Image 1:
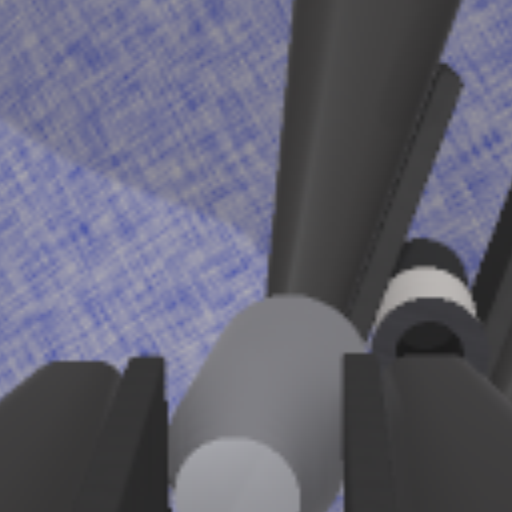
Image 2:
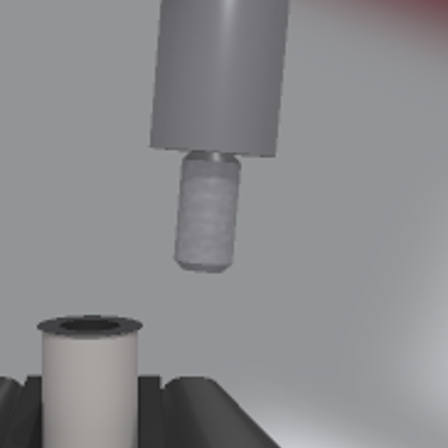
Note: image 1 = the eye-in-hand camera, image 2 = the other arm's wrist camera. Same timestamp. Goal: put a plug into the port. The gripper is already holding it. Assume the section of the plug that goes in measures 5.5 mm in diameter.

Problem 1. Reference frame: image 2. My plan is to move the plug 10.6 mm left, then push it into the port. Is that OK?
No. Tilt the plug's rear end 4.5° left and 2.2° towards the camera, pivoting on its tip. Then make that move, and slide it straight in.
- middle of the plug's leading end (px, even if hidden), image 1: [308, 328]
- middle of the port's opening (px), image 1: [429, 354]
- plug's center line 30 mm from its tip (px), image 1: [251, 462]
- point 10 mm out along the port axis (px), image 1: [434, 391]
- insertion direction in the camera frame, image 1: [0.04, -0.20, 0.98]
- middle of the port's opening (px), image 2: [89, 325]
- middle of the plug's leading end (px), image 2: [202, 270]
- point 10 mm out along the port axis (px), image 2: [89, 220]
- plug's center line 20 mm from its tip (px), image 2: [220, 54]
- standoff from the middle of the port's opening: 5.3 mm
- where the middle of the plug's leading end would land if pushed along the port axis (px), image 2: [201, 325]
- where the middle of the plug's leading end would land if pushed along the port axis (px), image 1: [311, 311]
